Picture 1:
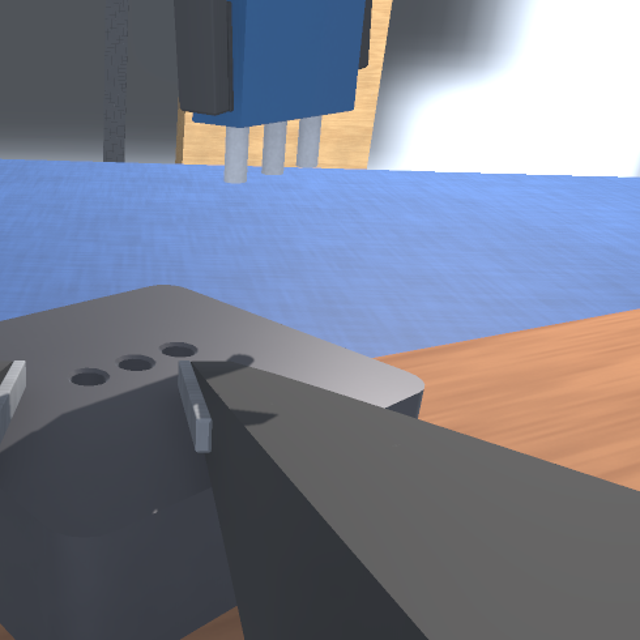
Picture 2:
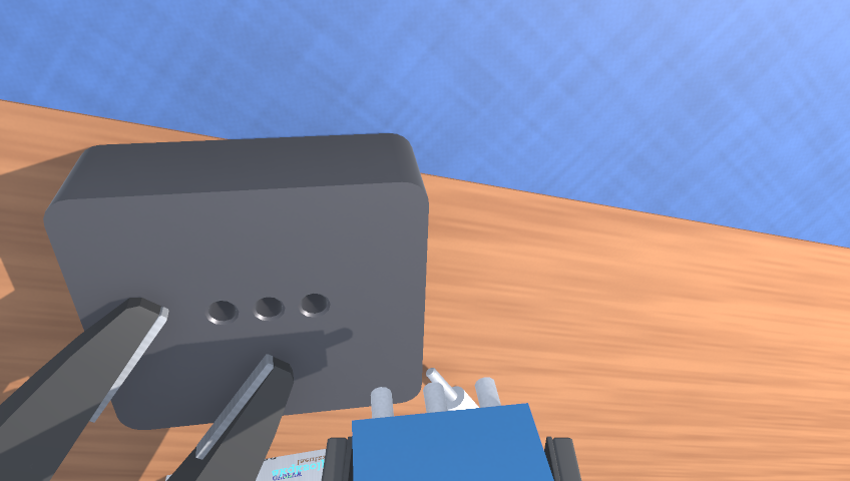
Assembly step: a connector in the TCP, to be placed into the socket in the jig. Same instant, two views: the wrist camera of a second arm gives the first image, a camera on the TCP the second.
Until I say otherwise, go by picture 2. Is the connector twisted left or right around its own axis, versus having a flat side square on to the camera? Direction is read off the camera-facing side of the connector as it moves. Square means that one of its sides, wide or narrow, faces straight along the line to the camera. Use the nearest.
right
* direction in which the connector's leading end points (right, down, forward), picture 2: [-0.12, -0.55, 0.82]
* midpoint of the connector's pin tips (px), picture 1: [272, 173]
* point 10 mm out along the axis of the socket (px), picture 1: [136, 316]

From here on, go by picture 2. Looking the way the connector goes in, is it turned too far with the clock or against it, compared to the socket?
Against it

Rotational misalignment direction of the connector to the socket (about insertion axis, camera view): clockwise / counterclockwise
counterclockwise
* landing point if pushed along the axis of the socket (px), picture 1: [257, 322]
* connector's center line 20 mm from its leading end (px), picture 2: [446, 463]
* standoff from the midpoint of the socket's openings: 34.5 mm

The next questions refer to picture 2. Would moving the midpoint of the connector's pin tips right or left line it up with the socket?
left
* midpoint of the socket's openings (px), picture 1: [135, 362]
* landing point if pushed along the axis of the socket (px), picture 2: [412, 293]
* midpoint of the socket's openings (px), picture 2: [268, 308]
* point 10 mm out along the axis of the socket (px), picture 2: [266, 334]

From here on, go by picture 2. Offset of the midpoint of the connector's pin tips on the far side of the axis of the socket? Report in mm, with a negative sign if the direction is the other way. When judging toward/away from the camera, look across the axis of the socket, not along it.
-1.0
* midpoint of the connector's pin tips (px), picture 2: [433, 389]
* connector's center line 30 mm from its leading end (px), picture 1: [282, 21]

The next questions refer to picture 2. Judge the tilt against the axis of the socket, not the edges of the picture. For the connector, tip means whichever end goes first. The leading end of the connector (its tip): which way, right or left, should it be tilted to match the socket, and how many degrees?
Left, 2.2°

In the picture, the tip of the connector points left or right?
right
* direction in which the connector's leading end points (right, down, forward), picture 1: [0.02, 0.90, 0.43]

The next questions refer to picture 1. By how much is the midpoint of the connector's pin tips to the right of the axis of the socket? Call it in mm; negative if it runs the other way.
25.9
